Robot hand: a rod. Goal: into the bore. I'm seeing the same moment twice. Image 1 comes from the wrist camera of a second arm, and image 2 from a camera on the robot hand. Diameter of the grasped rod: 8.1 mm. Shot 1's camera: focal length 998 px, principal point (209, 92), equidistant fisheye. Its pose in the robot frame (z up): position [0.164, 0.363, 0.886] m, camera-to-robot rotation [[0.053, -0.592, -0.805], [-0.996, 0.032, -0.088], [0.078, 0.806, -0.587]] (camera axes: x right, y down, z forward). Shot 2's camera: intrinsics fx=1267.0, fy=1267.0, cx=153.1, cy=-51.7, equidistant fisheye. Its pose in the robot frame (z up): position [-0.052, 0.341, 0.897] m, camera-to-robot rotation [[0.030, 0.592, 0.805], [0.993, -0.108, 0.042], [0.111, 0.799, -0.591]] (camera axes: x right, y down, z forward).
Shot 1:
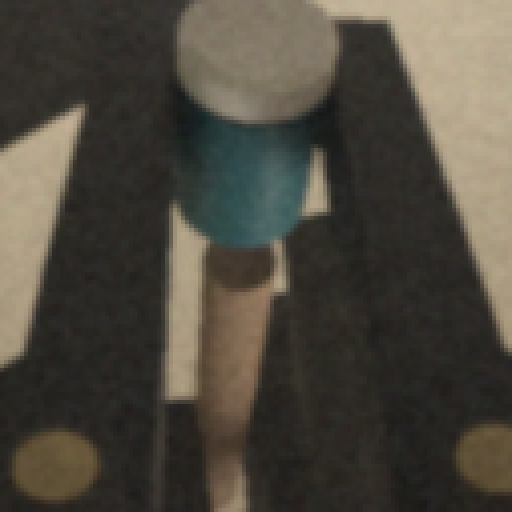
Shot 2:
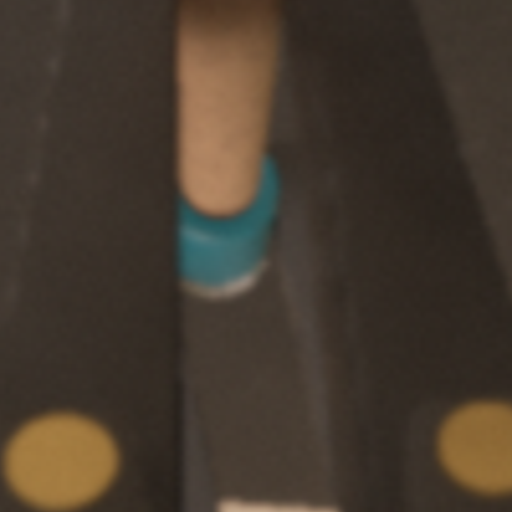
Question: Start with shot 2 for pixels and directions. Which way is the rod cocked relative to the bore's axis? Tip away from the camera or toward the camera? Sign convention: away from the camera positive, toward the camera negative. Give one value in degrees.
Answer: 0
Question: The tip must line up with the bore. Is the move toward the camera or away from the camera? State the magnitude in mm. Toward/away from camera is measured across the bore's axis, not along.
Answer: Away, 2 mm
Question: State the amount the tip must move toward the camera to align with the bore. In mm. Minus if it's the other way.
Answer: -2
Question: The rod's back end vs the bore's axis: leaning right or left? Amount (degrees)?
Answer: Left, 1 deg
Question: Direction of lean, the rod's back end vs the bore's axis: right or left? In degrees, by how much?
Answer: Left, 1 deg
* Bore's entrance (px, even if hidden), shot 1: (239, 195)
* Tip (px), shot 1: (239, 259)
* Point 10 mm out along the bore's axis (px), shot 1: (233, 247)
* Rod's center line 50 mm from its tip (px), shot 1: (219, 432)
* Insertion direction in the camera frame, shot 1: [0.05, -0.67, -0.75]
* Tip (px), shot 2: (221, 177)
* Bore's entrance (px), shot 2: (219, 184)
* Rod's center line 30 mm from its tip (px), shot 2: (228, 51)
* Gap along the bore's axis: 9 mm
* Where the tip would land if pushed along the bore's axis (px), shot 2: (219, 204)
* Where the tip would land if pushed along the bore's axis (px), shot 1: (245, 213)
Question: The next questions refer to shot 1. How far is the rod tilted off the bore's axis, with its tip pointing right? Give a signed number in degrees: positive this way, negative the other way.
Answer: -1
